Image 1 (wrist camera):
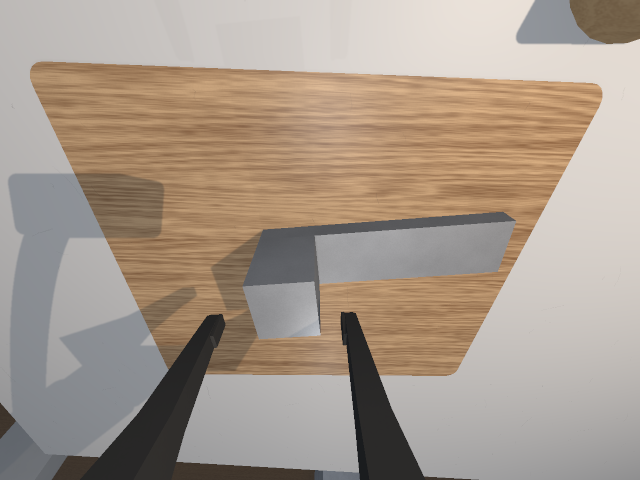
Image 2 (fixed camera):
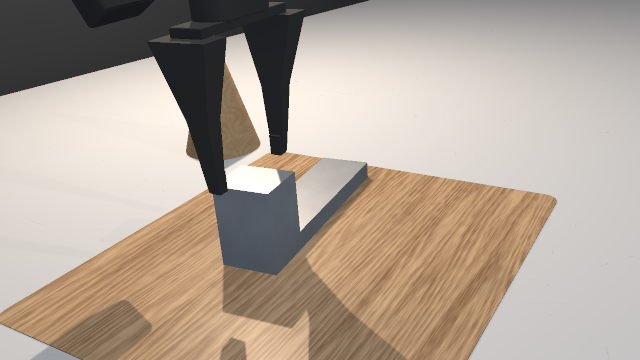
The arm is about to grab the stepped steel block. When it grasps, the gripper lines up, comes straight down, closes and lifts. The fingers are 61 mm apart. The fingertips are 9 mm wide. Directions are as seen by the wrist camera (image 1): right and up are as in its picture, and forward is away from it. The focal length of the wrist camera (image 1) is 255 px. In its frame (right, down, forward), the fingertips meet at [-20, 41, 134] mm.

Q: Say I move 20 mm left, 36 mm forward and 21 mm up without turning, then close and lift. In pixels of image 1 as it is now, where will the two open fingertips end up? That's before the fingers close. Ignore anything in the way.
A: [215, 270] and [306, 268]

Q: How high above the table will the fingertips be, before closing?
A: 21 mm

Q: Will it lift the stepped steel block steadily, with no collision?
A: No

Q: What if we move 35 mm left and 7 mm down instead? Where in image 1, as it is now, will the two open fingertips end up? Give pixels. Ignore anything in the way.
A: [157, 332] and [273, 330]

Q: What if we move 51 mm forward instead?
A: [250, 297] and [334, 295]
